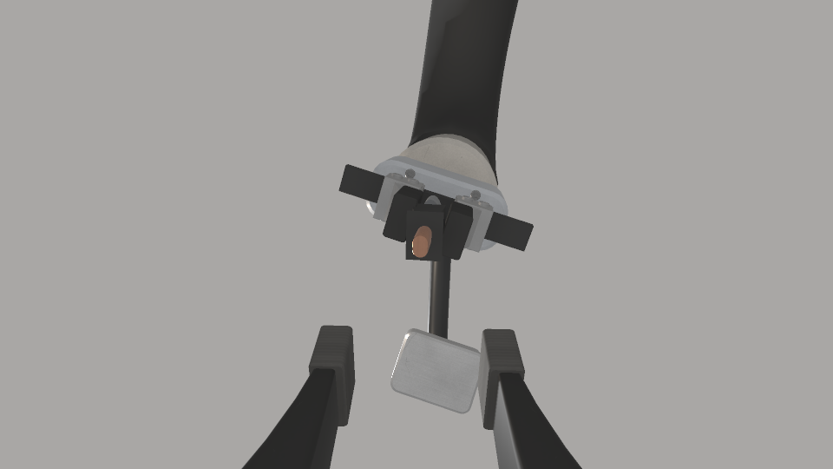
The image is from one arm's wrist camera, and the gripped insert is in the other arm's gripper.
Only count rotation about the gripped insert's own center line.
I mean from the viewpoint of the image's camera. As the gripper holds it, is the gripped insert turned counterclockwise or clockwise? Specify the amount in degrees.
counterclockwise, 15°
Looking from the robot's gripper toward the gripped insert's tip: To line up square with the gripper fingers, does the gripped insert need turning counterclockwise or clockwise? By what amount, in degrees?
counterclockwise, 15°
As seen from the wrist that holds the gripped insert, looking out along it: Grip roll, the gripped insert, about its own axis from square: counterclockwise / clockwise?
clockwise
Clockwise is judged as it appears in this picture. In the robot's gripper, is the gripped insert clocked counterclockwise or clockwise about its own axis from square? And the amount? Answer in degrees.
counterclockwise, 15°
